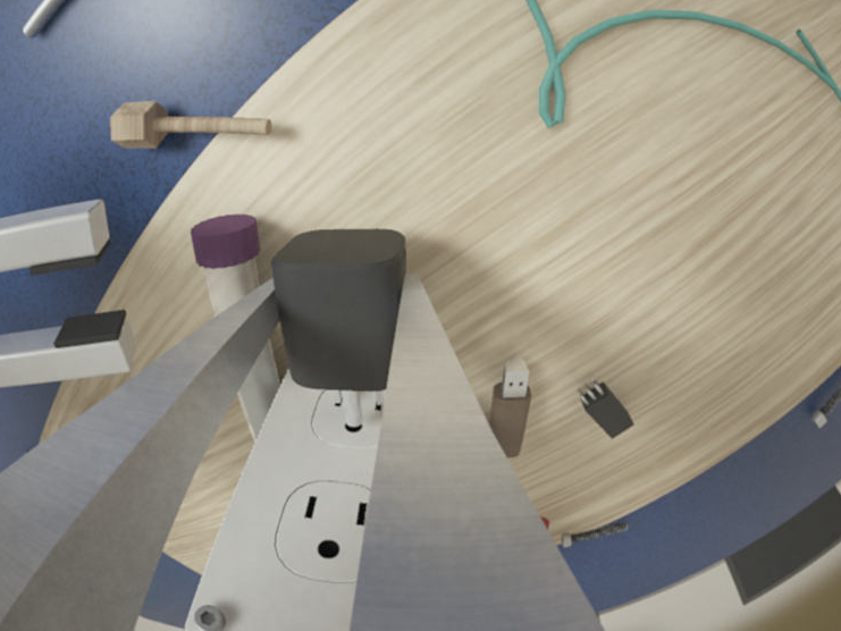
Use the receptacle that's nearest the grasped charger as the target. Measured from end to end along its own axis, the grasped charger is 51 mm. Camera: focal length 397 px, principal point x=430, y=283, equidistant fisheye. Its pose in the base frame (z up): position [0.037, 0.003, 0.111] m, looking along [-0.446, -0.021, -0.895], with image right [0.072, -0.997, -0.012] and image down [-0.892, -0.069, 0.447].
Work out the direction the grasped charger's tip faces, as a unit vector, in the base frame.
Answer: [-1.00, -0.07, 0.06]
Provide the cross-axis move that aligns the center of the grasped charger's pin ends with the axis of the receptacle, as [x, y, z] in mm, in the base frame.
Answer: [0.0, 0.7, -1.4]
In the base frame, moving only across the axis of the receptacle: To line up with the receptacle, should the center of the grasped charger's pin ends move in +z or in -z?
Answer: -z
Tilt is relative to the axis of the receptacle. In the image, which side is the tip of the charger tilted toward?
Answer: Right
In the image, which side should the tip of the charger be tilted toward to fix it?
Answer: Left
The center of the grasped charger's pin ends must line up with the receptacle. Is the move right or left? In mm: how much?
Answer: 0 mm
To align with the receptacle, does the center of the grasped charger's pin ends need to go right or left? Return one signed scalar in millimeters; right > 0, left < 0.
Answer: 0
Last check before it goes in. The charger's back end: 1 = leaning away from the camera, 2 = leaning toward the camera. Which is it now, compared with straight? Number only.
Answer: 1
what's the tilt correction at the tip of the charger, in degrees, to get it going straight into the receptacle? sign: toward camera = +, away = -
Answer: -4.3°
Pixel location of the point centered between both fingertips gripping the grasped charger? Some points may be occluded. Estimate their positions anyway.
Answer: x=348, y=284
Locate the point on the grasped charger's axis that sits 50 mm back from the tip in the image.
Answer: x=341, y=247
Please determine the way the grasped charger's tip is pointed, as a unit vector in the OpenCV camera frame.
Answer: [-0.01, 0.92, 0.39]
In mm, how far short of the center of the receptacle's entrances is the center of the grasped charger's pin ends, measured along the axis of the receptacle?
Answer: 3 mm
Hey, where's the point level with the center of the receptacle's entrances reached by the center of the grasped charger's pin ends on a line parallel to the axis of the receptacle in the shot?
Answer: x=358, y=415
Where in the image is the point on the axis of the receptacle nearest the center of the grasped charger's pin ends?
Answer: x=356, y=405
